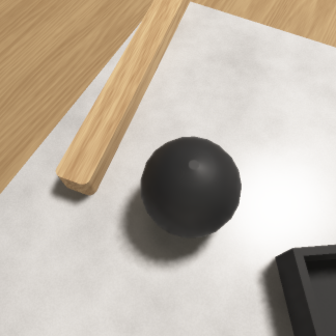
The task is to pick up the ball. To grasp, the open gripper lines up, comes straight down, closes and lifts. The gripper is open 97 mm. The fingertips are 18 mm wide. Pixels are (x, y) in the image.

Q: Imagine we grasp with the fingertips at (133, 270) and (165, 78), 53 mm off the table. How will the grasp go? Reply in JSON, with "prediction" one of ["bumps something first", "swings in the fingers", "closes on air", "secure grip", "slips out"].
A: {"prediction": "closes on air"}
